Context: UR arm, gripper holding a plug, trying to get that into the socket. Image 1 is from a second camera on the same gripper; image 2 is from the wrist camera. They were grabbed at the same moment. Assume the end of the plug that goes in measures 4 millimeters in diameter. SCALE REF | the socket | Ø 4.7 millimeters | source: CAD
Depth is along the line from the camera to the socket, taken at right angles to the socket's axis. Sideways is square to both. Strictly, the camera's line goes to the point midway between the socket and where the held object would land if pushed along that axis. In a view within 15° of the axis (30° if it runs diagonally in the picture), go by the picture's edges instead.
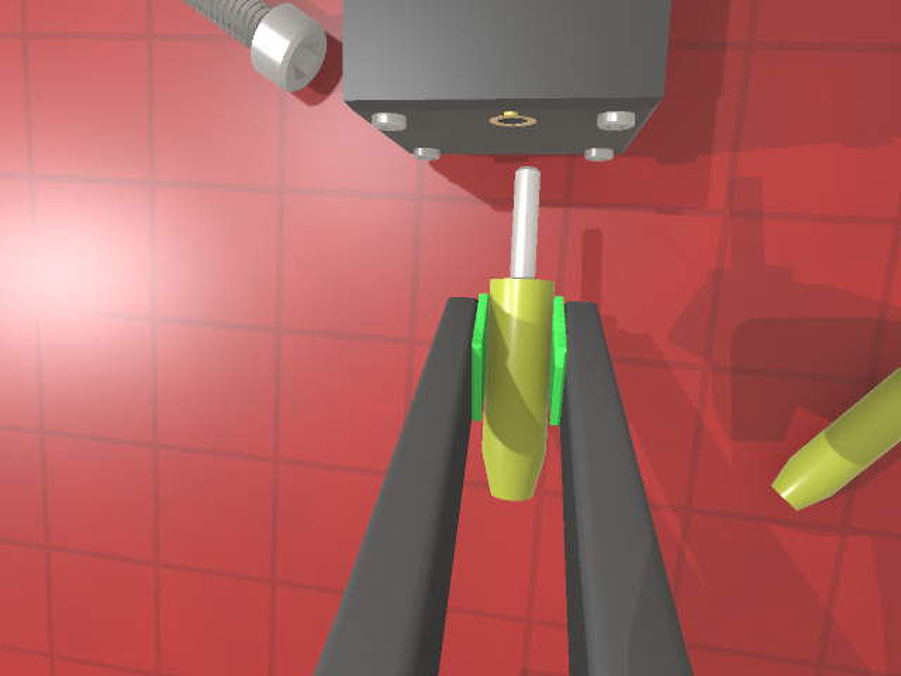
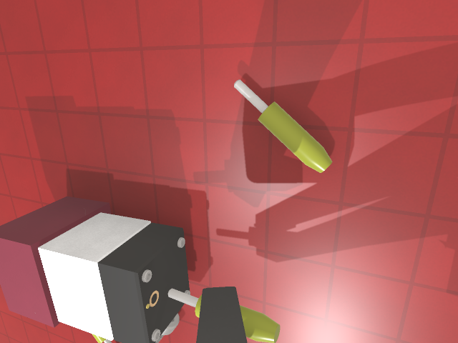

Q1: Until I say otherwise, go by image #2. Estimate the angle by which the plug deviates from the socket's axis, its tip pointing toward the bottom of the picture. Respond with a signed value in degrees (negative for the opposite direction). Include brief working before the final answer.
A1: Tip at [169, 292]
50 mm back along its center line: [270, 331]
If it were straight, that would be at [274, 320]
The difference has a component of 11.3 px toward the bottom of the picture
At about 2.75 px/mm, that's 11.3 / 2.75 = 4.1 mm
Its tail end leans asin(4.1 / 50) = 5° that way, so its tip points toward the top of the picture
Final answer: -5
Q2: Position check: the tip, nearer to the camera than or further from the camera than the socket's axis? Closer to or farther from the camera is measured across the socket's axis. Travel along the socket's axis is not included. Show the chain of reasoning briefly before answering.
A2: Image #2: tip at [169, 292], socket at [154, 298]
Image #1: tip at [528, 168], socket at [512, 121]
Let g be the gap along the axis, d the offset away from image #2's camera, and s the offset downward in image #2
s ≈ -4.3 mm
In image #2 it looks 6.0 mm out along the axis: 0.86 g + 0.51 d + 0.01 s = 6.0
In image #1 it looks 2.7 mm across the axis (right is positive): -0.67 d - 0.74 s = 2.7
Solving: g = 6.6 mm, d = 0.7 mm
Final answer: Further
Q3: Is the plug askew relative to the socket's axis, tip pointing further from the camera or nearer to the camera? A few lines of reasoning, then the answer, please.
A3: If it were straight, the plug would be seen about 62° from end-on
It's seen about 57° from end-on
Its tail end leans 62 - 57 = 5° nearer to the camera, so its tip points further from the camera
Final answer: Further
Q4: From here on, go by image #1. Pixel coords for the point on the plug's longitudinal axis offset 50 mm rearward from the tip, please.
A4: [512, 477]
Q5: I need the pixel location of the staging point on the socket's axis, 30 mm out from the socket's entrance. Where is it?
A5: [504, 315]
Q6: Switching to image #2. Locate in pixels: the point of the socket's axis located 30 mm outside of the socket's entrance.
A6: [212, 315]
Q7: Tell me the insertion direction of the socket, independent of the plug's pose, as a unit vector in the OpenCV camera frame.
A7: [-0.92, -0.09, 0.37]
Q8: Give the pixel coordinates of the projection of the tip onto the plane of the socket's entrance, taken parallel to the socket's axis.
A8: [158, 289]
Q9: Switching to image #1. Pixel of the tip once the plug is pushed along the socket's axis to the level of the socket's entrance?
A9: [530, 125]
